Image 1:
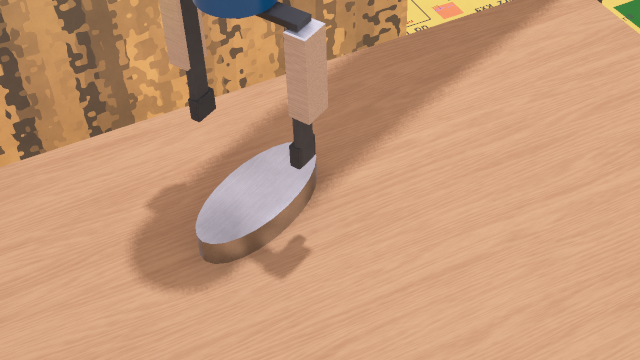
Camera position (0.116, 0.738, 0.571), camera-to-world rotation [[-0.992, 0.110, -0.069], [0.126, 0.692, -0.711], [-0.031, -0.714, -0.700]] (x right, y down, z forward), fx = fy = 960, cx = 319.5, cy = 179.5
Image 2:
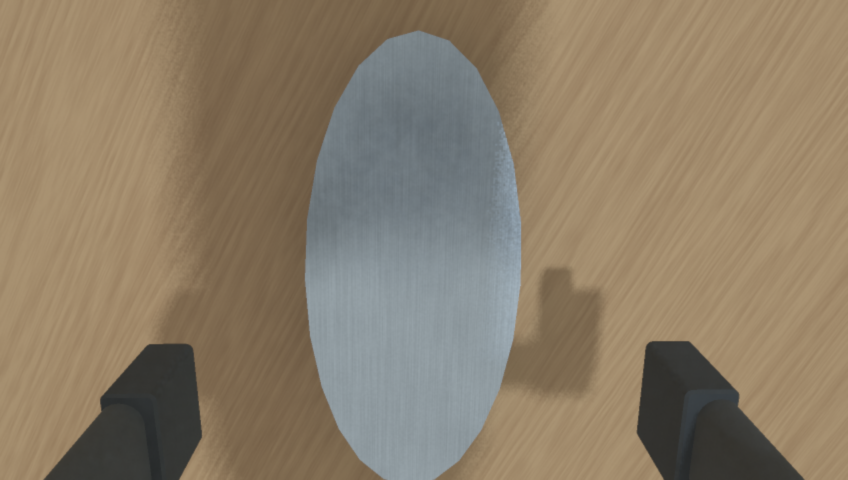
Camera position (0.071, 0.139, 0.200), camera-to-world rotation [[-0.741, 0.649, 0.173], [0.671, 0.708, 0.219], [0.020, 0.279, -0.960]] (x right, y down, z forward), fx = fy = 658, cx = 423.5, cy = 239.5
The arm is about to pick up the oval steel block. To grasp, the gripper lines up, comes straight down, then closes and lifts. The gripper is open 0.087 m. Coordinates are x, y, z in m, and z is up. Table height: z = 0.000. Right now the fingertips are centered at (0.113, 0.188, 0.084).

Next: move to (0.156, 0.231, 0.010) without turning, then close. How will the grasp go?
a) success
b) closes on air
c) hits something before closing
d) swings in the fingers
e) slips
e
